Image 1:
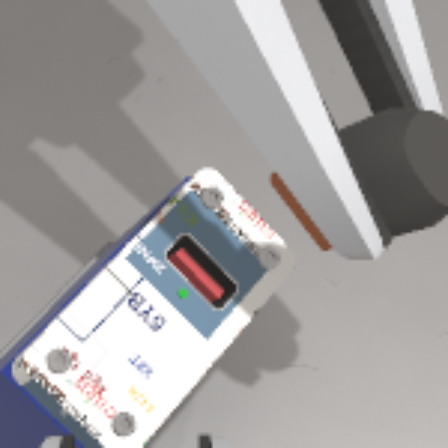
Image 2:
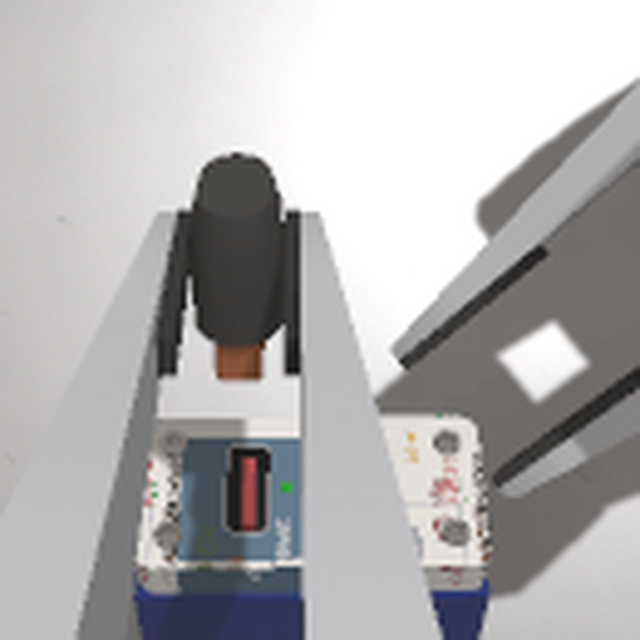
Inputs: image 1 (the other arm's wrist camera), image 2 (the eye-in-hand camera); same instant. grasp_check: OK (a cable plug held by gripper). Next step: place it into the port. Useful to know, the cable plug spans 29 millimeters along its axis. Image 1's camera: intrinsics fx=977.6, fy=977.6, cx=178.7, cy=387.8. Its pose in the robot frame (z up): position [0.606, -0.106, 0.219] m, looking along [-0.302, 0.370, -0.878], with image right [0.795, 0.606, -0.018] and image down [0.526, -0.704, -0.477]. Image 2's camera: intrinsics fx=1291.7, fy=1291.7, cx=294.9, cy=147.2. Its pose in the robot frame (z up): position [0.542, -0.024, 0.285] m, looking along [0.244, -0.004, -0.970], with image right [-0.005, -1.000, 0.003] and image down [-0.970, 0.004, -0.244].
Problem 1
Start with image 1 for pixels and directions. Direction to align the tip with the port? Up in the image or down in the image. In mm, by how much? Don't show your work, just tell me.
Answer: 0.0 mm
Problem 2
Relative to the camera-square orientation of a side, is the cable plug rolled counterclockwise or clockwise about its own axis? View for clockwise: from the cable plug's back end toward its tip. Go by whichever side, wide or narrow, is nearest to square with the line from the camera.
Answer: Counterclockwise
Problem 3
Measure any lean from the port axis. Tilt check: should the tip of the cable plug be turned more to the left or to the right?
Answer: right
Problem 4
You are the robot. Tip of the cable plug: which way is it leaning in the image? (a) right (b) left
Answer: b
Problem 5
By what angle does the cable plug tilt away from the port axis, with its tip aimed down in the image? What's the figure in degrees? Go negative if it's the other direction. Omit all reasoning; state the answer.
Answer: -6
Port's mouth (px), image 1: (202, 272)
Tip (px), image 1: (307, 203)
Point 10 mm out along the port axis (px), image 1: (223, 258)
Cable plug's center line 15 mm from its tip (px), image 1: (369, 182)
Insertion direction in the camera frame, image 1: [-0.38, 0.15, 0.91]
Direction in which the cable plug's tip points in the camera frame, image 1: [-0.49, 0.04, 0.87]
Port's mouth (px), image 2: (248, 488)
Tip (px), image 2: (241, 343)
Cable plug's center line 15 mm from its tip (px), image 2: (238, 265)
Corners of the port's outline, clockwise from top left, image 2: (228, 447), (269, 447), (269, 531), (225, 531)
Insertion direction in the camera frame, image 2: [0.00, 0.69, 0.72]
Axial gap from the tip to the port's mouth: 41.6 mm
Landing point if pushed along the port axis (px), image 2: (248, 488)
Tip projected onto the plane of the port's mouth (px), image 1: (201, 272)
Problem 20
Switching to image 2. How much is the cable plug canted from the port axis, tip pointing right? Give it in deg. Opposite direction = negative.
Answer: -1
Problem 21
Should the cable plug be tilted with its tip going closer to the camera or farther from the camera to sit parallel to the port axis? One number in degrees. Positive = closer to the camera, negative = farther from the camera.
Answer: -9
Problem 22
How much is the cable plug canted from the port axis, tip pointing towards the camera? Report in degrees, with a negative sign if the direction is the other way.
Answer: +9
